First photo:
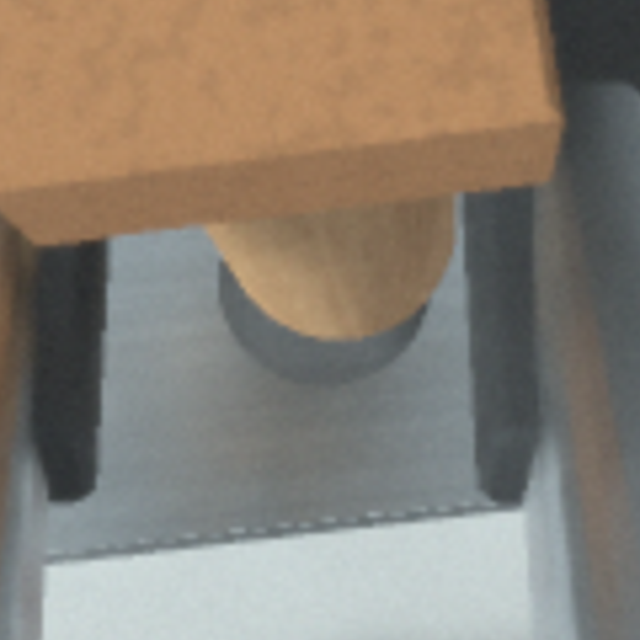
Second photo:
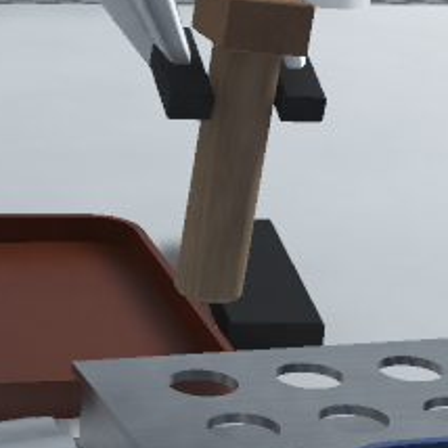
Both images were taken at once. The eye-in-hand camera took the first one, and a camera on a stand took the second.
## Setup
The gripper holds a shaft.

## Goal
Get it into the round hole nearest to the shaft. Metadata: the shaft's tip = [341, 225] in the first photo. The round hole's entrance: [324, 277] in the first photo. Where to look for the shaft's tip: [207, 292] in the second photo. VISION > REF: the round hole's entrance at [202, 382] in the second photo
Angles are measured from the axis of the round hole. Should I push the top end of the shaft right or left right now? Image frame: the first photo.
Right
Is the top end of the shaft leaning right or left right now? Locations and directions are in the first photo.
Left
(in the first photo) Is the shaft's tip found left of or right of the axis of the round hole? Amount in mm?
0.8 mm right
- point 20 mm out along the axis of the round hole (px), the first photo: [329, 230]
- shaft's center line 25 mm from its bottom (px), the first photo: [318, 149]
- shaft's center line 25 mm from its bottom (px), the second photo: [224, 190]
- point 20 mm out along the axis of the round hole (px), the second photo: [209, 303]
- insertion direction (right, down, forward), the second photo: [-0.13, 0.95, 0.28]
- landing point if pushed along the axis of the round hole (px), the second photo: [199, 382]
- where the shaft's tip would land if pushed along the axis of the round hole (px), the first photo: [334, 277]
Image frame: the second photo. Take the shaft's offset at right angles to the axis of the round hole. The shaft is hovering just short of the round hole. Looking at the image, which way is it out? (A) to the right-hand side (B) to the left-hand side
B
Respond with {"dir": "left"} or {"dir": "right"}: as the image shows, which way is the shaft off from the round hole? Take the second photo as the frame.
{"dir": "left"}
